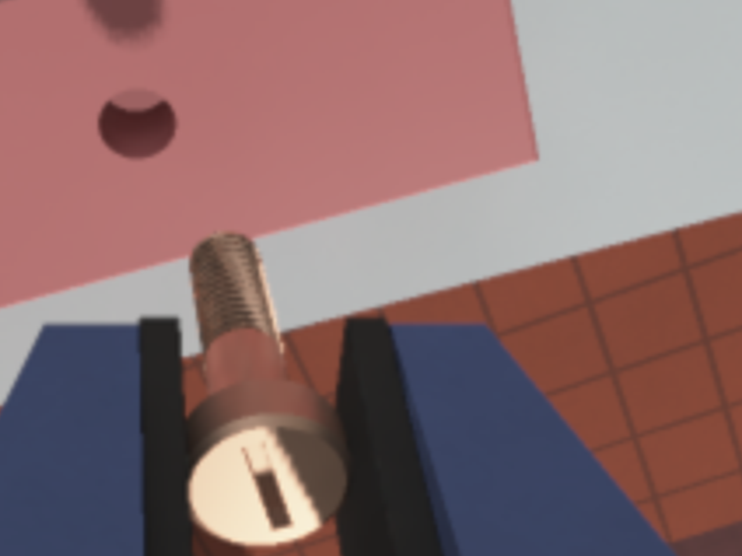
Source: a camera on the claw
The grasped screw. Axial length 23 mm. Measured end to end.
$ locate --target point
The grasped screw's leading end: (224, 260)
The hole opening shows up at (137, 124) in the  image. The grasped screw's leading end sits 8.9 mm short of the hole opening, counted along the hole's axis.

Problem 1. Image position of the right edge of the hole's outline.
(176, 121)
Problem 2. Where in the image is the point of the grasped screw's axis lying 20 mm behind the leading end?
(261, 452)
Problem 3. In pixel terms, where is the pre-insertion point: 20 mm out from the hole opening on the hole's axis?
(140, 281)
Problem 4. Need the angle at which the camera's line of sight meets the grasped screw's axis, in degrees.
33°
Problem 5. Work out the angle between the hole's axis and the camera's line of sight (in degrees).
27°
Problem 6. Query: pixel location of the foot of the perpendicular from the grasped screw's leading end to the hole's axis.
(138, 187)
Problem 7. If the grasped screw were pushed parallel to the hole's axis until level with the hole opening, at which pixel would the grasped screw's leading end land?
(216, 194)
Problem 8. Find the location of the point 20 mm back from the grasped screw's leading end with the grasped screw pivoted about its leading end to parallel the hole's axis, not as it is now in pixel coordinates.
(246, 453)
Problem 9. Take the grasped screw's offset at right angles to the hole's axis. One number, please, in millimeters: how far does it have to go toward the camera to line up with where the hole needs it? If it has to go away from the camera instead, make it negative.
+6 mm
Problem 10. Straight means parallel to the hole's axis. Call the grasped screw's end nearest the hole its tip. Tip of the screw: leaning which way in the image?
Left
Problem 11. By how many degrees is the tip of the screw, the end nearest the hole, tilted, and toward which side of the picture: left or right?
2° to the left
